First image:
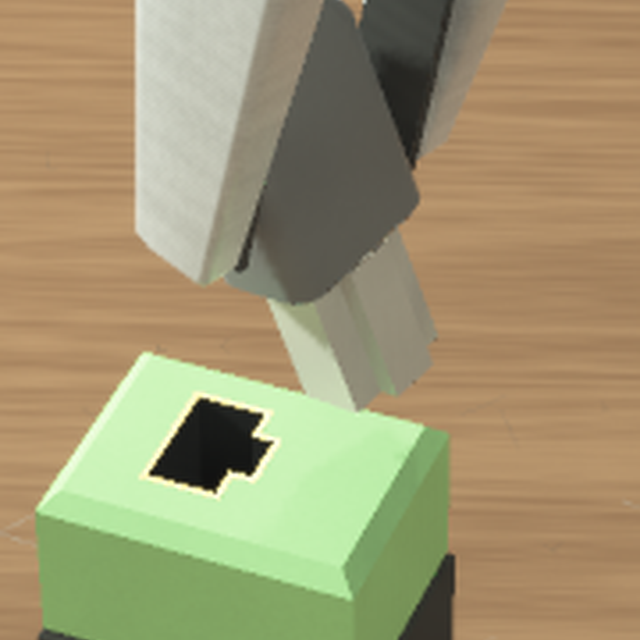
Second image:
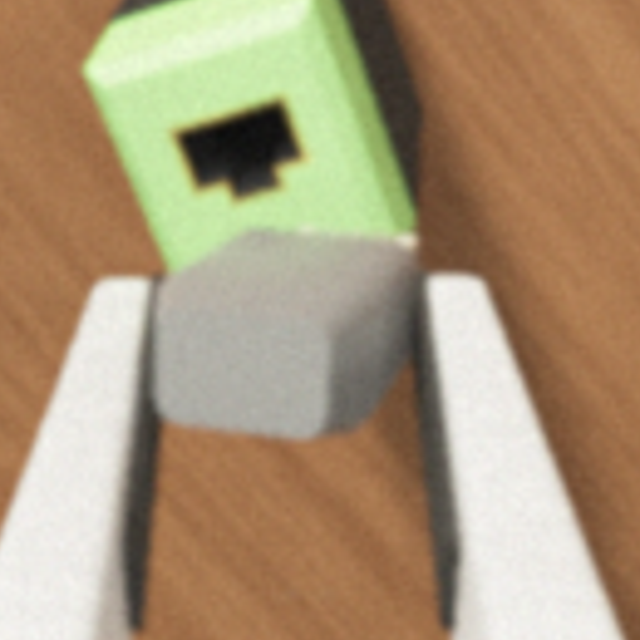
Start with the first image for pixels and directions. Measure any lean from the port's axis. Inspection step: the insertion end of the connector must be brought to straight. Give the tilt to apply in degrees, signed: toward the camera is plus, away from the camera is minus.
-3°
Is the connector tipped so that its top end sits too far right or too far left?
left
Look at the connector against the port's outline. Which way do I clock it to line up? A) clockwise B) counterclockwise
B
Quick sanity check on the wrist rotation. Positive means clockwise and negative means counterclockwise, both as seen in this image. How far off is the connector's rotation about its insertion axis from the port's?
20°
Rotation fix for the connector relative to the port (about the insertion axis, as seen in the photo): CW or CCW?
CCW
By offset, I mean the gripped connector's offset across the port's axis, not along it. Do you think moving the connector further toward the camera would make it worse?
No
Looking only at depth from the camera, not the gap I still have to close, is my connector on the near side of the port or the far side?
It's on the far side.
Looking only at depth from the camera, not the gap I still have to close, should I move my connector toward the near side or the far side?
Toward the near side.
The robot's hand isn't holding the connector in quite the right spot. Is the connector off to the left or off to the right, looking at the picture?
It's off to the right.
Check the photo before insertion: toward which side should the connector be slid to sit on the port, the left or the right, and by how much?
The left, 15.4 mm
